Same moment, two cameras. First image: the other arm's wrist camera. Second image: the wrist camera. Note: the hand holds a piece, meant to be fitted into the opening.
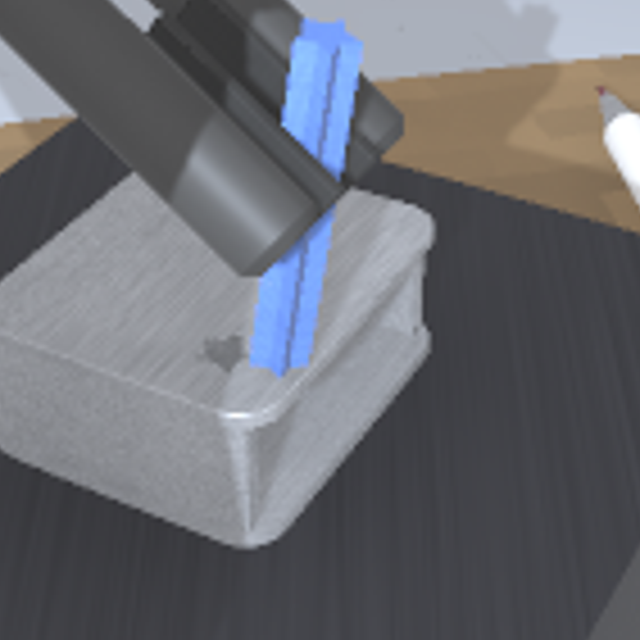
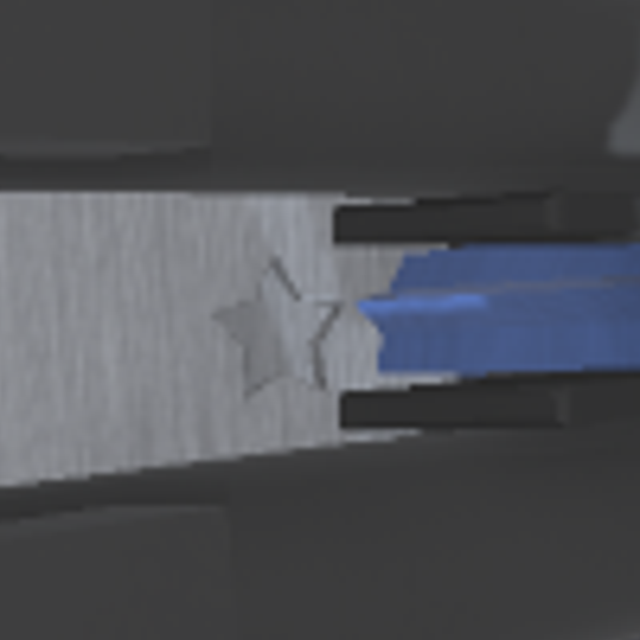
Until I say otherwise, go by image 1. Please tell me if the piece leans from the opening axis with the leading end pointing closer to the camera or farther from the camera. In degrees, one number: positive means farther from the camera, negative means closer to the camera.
7
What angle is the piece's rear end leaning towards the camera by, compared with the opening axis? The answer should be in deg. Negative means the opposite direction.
7
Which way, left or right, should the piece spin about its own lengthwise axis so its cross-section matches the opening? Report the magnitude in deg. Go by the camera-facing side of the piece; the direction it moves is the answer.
0°
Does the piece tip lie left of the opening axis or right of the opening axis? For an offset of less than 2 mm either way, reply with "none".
Right
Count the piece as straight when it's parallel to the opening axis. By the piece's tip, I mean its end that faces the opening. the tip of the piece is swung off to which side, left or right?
left
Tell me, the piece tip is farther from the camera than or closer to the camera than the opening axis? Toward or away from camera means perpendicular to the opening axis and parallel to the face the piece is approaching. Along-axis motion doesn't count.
Closer
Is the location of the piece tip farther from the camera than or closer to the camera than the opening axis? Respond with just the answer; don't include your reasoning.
Closer
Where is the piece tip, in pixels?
(277, 358)
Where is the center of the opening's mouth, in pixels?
(225, 351)
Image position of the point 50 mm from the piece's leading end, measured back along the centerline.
(318, 91)
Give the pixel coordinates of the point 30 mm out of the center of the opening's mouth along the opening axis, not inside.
(218, 188)
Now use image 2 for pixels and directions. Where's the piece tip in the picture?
(408, 318)
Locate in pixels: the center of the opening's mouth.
(281, 331)
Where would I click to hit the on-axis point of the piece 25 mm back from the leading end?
(595, 309)
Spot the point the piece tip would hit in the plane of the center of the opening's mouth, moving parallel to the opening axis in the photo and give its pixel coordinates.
(399, 319)
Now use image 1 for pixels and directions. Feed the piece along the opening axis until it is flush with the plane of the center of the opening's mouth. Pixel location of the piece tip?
(277, 368)
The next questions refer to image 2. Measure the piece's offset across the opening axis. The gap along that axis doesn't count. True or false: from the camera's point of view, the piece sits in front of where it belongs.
False
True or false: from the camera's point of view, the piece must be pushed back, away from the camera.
False
